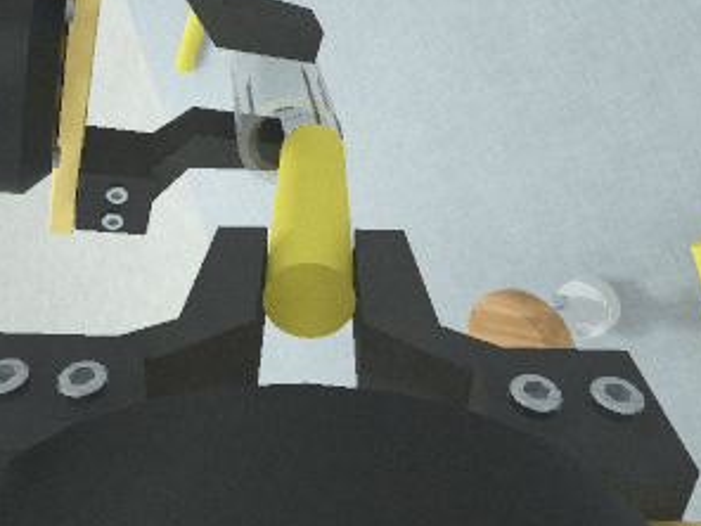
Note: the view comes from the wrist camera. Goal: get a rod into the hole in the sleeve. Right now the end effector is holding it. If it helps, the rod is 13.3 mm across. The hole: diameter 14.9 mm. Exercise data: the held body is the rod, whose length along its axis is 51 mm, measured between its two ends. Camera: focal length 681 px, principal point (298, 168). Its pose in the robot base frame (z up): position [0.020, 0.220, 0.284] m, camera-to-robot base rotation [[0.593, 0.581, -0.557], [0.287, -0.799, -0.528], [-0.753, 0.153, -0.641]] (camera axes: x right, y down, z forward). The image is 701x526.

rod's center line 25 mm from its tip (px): (311, 212)

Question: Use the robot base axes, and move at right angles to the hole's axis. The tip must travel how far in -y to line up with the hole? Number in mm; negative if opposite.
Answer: 0

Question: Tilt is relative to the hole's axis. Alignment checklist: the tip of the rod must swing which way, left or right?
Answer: left

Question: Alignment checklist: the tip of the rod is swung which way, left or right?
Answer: right
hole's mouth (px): (290, 143)

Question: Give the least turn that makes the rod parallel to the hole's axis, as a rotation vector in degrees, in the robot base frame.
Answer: [3, 12, -6]

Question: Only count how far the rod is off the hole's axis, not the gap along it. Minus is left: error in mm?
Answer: 4 mm

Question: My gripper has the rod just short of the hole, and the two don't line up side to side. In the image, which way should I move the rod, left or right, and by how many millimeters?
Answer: Left, 4 mm

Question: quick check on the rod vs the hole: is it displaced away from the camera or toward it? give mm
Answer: away from the camera, 3 mm

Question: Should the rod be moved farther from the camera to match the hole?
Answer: No

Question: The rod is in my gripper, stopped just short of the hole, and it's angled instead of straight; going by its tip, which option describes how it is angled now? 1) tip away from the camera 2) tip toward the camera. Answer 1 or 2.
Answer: 1

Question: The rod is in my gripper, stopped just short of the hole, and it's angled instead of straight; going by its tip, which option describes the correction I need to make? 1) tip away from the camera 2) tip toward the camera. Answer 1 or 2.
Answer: 2
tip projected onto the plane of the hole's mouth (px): (311, 148)

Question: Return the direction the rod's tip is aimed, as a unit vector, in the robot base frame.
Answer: [-0.74, -0.11, -0.66]
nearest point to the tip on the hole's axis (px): (291, 148)
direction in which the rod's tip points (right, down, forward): [0.03, -0.44, 0.90]
